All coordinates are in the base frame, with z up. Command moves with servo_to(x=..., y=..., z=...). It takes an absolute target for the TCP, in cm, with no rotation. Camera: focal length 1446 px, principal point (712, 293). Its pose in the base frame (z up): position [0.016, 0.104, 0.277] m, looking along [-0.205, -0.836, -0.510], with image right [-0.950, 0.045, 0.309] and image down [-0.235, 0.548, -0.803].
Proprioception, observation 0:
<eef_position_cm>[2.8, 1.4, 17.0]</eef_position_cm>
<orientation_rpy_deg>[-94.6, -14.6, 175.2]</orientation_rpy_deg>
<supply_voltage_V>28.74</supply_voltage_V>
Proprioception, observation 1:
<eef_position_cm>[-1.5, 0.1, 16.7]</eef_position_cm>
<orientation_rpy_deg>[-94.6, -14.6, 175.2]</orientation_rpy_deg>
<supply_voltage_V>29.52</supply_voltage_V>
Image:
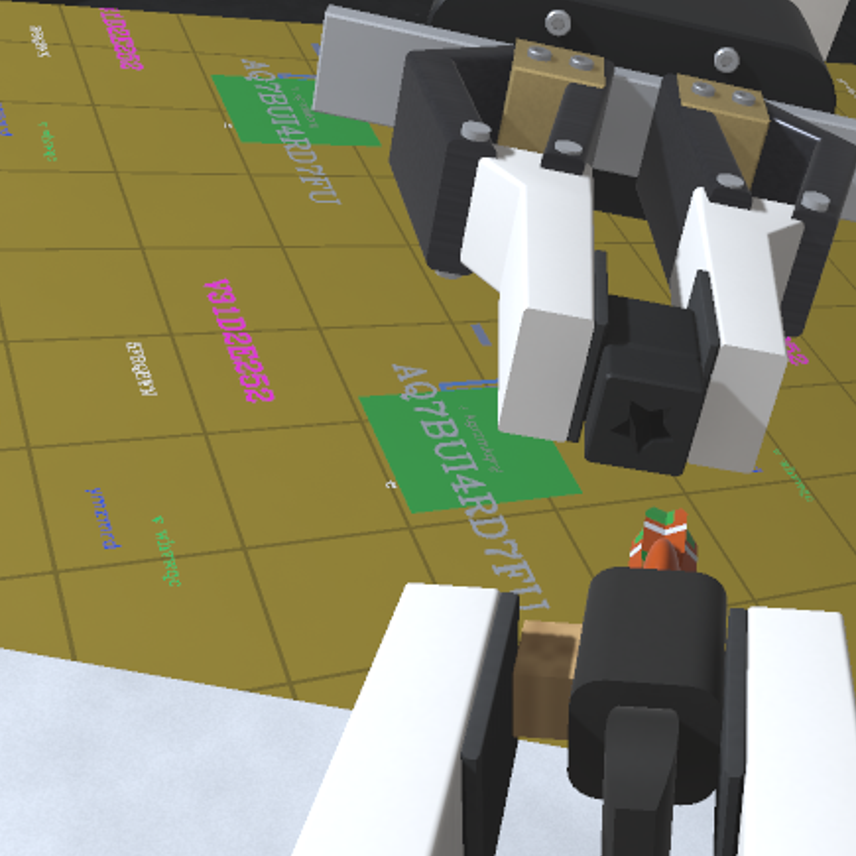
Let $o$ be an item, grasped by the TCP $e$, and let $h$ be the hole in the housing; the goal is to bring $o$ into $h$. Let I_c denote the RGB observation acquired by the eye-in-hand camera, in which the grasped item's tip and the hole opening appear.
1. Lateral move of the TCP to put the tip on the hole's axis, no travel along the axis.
servo_to(x=-1.3, y=0.1, z=16.7)
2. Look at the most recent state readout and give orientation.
[-94.6, -14.6, 175.2]
